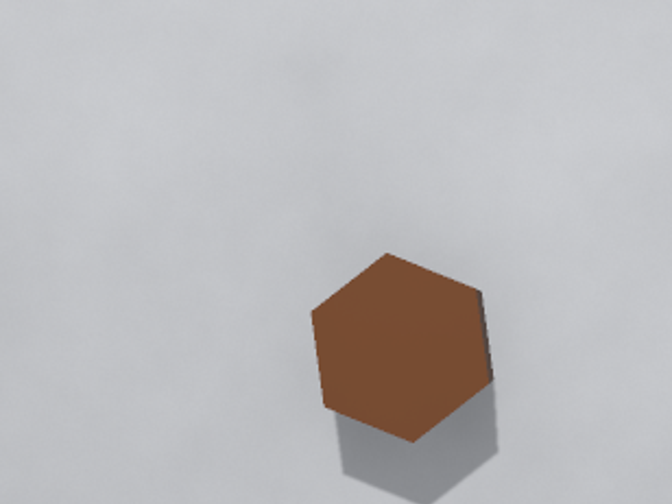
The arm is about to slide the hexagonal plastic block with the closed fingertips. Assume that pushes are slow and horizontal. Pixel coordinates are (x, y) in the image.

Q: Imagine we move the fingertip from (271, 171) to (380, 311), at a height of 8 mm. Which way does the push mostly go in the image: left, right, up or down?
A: down

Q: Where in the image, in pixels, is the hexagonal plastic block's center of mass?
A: (406, 347)

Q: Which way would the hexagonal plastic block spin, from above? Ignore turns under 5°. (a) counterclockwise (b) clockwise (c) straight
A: c
